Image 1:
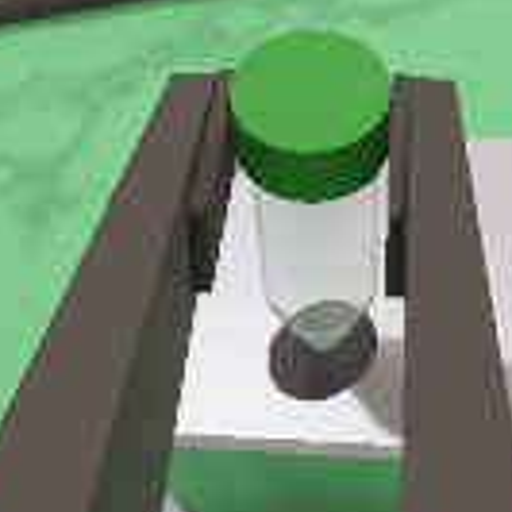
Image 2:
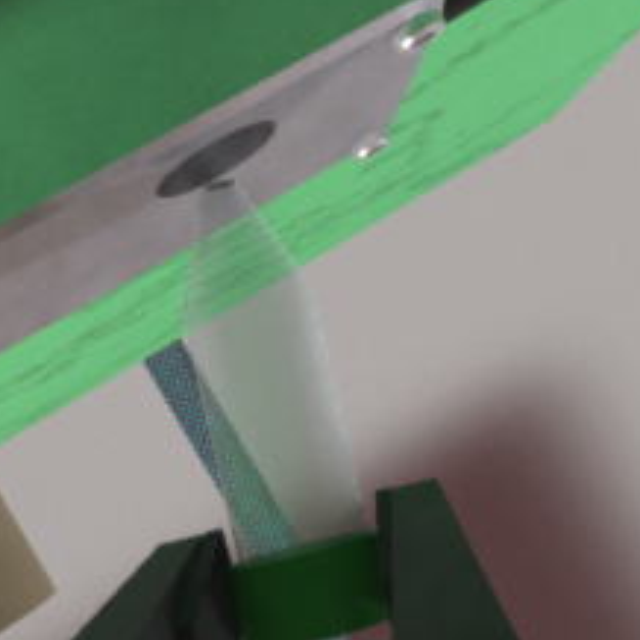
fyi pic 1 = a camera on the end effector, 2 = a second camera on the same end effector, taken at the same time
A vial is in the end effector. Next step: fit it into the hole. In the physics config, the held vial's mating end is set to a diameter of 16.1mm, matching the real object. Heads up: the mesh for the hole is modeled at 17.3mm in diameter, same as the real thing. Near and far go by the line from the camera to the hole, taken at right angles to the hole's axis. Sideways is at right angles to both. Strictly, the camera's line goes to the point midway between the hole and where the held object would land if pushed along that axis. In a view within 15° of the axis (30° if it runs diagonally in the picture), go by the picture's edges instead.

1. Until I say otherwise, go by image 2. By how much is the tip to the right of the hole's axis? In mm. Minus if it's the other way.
-1.3

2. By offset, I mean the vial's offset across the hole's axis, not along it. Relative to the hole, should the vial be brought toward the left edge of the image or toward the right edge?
It should be brought toward the right edge.

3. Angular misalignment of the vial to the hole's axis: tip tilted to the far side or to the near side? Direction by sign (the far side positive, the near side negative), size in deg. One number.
1

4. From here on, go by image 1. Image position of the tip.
(323, 338)

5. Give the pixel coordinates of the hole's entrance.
(321, 349)

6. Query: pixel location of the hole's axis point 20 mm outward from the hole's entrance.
(274, 271)

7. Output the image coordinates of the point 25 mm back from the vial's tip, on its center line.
(318, 237)

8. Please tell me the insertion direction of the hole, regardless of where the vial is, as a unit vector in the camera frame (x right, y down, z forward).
[0.30, 0.68, 0.67]

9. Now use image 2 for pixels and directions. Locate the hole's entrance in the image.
(216, 160)

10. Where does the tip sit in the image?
(219, 185)

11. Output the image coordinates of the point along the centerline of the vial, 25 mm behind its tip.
(266, 382)

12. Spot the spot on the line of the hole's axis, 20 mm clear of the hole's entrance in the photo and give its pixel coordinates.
(299, 298)

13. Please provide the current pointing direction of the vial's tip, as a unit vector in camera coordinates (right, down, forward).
[-0.24, -0.97, 0.09]

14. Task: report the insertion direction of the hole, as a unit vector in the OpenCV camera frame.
[-0.52, -0.85, 0.07]

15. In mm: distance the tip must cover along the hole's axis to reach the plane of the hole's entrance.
2.9 mm

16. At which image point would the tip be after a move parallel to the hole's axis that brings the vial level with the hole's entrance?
(207, 165)

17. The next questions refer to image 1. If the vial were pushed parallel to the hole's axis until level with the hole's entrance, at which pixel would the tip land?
(329, 349)

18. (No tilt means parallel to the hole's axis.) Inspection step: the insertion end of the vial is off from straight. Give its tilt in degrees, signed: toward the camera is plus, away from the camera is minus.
-10°

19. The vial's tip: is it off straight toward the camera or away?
Away, by 10°.
